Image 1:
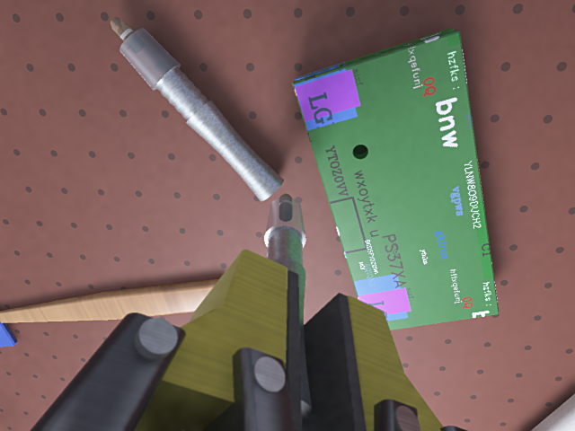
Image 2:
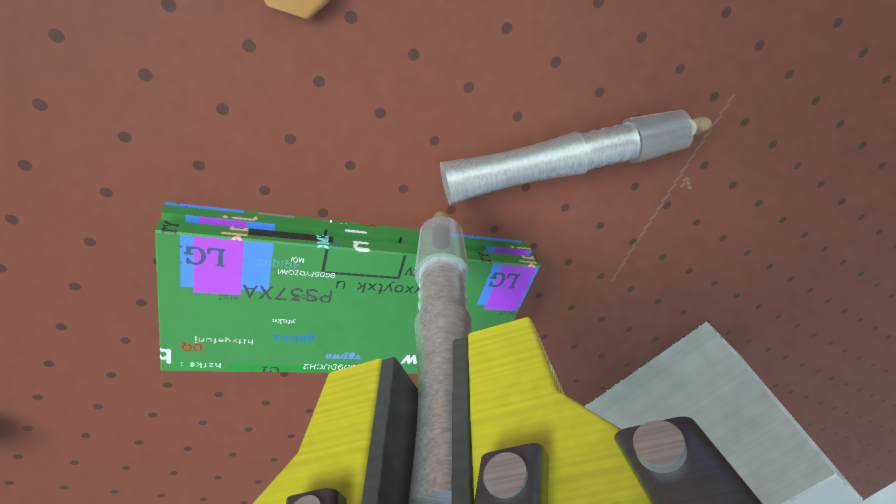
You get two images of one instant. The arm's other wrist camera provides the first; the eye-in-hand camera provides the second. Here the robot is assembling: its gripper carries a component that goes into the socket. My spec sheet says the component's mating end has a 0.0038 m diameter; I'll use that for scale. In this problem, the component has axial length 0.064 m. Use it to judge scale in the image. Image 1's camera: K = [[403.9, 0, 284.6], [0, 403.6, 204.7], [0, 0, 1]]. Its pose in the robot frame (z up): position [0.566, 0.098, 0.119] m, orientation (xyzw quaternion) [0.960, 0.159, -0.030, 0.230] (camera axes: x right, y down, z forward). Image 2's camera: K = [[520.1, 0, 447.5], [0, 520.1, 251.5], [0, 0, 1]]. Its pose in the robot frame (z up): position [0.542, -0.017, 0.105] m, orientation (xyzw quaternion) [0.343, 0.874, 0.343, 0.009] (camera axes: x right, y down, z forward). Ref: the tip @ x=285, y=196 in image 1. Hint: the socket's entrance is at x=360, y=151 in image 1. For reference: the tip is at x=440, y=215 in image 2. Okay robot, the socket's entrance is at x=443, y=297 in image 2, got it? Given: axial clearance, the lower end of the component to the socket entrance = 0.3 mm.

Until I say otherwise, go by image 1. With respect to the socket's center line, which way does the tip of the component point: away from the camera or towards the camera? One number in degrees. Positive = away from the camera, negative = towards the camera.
-9
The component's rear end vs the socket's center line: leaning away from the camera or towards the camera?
away
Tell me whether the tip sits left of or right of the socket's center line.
left
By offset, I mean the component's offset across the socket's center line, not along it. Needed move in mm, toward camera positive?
16.4 mm
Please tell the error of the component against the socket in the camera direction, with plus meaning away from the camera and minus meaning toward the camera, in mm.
+16.4 mm
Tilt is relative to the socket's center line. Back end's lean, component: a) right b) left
a
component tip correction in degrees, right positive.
7
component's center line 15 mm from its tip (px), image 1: x=285, y=228
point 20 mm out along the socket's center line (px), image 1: x=363, y=179
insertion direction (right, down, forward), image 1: [0.13, -0.43, 0.89]
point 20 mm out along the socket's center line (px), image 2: x=462, y=358
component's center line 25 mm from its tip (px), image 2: x=442, y=293
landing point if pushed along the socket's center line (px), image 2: x=440, y=215
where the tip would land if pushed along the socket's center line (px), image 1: x=285, y=196
